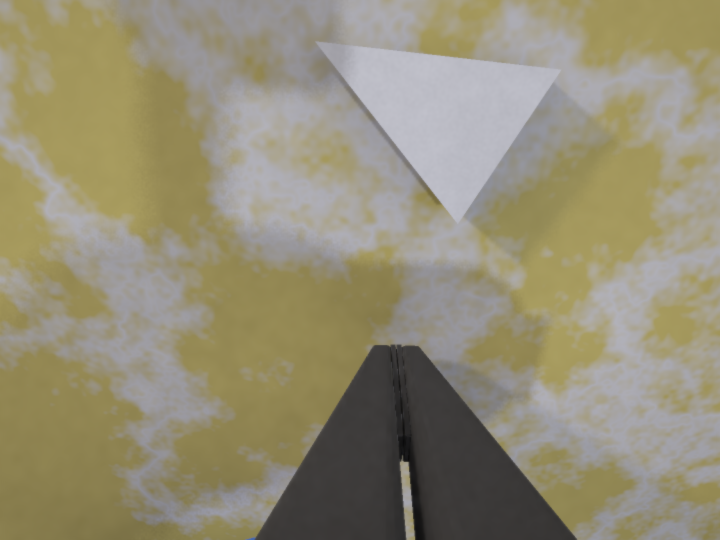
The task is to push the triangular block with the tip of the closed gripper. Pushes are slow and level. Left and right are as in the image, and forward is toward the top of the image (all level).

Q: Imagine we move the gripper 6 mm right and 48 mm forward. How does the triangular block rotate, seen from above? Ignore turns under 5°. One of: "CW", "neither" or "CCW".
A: CCW

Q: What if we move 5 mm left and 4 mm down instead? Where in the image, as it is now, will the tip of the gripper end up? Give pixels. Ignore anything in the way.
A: [374, 346]

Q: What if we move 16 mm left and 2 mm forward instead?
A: [329, 349]

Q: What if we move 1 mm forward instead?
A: [394, 350]

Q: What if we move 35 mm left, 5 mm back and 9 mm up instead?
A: [241, 396]
